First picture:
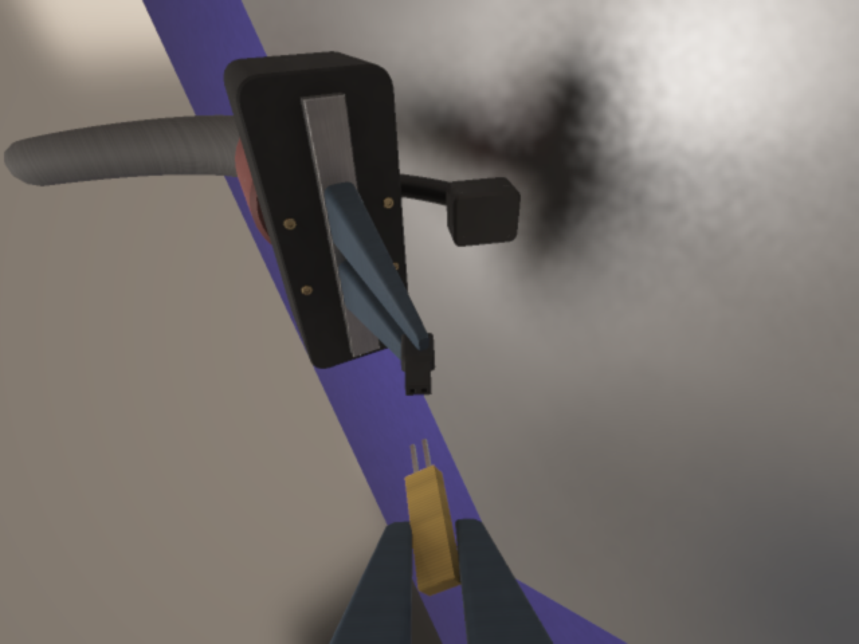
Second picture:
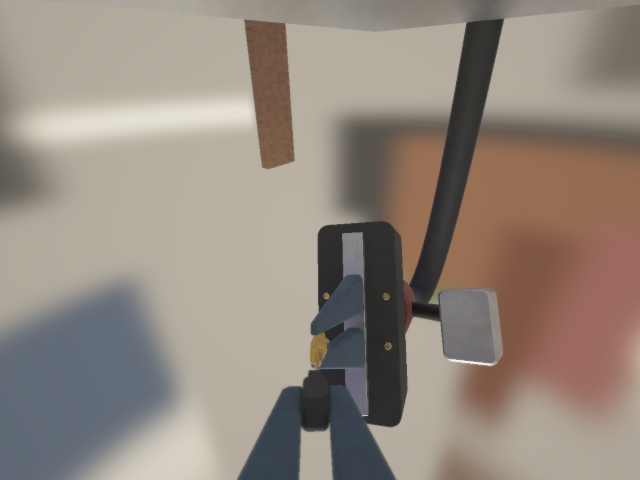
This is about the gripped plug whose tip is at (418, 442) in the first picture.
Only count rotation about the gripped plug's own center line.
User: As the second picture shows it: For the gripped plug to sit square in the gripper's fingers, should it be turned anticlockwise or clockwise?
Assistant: Anticlockwise

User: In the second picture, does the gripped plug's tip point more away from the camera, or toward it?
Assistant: Toward
